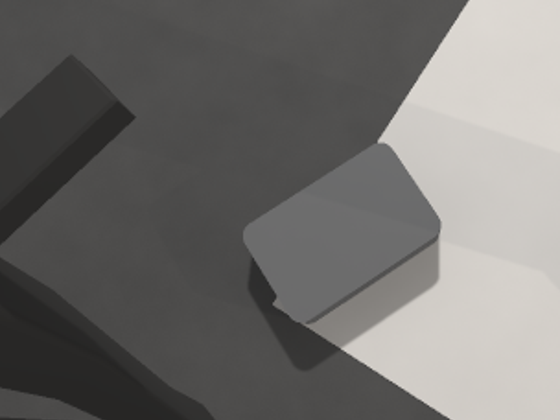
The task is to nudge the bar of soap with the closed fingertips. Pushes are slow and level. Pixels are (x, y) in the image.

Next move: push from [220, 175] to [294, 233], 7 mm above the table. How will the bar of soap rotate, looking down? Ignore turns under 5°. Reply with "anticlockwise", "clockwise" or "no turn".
anticlockwise

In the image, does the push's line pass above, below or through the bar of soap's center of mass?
Below it

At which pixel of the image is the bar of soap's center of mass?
[344, 233]

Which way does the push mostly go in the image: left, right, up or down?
right
